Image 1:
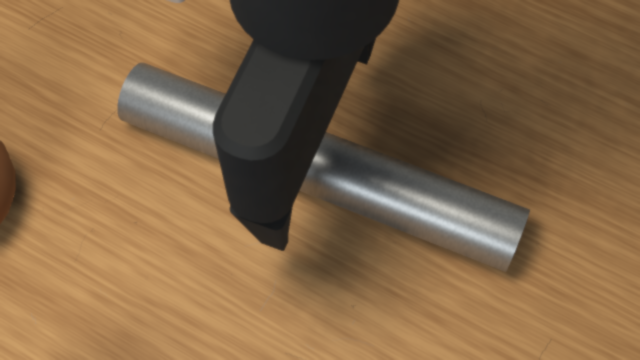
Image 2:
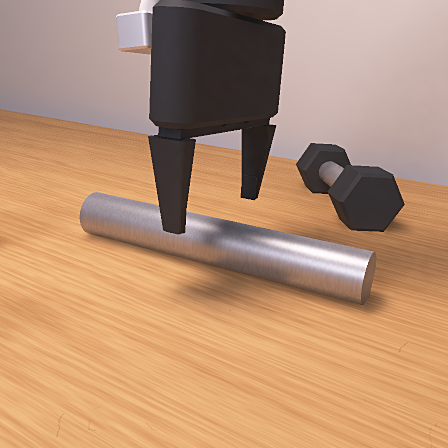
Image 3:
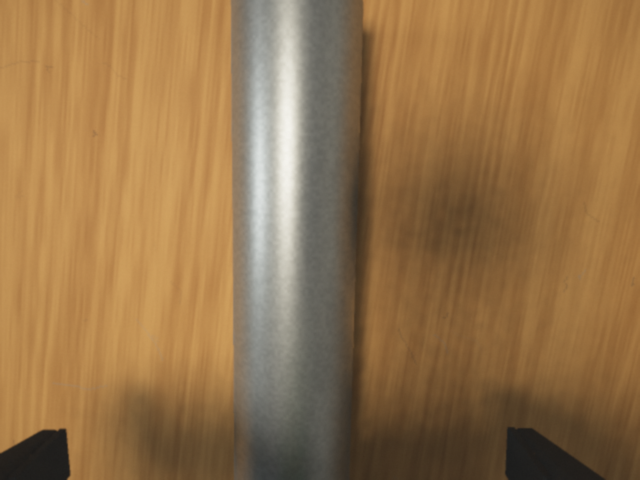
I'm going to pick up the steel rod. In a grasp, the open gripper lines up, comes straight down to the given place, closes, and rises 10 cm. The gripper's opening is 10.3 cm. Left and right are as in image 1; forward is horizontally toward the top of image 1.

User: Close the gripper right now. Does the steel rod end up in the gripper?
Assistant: No
